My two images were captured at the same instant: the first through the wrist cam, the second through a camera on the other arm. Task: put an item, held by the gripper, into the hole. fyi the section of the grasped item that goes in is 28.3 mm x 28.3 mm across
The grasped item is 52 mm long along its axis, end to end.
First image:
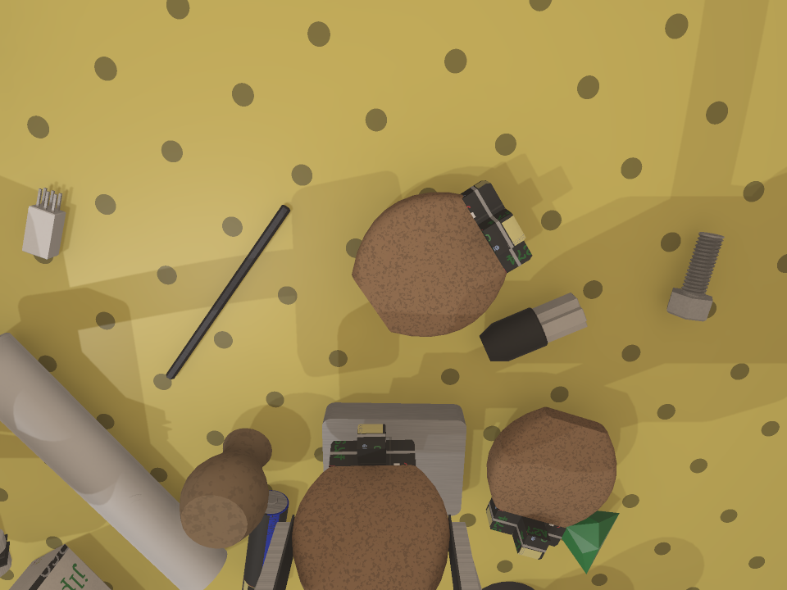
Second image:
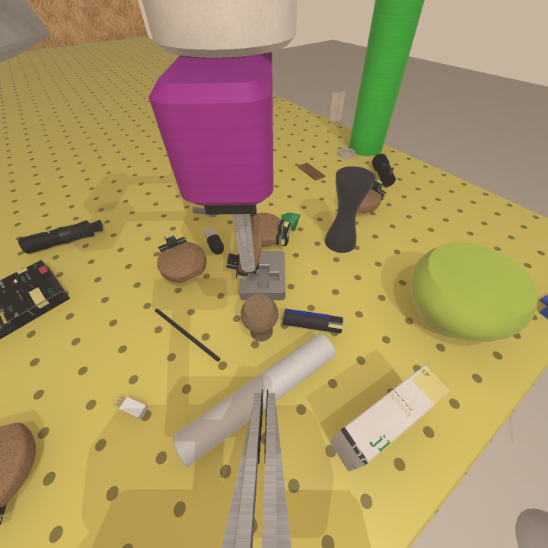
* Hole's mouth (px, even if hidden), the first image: [376, 470]
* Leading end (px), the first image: [373, 447]
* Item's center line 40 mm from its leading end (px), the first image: [370, 569]
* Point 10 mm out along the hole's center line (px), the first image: [375, 488]
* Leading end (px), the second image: [241, 267]
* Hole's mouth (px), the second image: [263, 275]
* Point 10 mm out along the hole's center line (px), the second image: [263, 269]
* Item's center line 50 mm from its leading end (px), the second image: [257, 227]
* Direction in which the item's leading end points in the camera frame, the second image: [-0.35, 0.61, 0.71]
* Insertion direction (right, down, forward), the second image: [0.01, 0.64, 0.77]
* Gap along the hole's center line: 13.6 mm
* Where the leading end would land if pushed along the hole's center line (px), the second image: [242, 276]
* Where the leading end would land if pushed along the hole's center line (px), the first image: [374, 425]
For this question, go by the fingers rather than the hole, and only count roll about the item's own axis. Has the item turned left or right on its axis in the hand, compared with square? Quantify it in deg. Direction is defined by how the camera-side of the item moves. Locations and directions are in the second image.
0 degrees
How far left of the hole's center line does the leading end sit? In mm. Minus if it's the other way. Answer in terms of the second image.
19.9
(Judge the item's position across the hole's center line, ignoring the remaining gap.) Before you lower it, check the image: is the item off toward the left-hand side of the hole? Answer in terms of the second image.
Yes
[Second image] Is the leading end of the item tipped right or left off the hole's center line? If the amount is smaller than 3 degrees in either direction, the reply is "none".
Left
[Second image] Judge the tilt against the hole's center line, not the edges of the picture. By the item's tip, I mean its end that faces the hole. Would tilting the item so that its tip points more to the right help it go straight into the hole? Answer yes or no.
yes
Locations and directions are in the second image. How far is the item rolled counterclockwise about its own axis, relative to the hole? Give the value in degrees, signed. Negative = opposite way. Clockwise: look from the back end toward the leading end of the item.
2
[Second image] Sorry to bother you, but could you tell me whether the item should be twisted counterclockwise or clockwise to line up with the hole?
Clockwise
